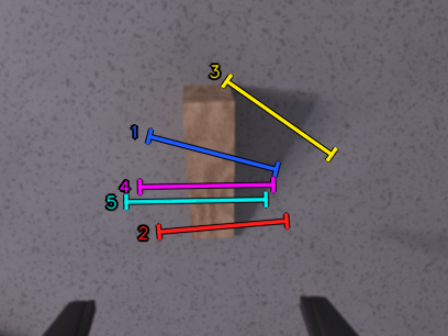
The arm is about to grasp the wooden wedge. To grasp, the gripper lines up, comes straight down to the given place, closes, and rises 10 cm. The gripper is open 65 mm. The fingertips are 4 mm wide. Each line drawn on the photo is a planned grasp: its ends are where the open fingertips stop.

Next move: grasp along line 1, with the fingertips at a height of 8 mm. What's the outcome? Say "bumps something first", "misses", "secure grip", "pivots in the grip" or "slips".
secure grip
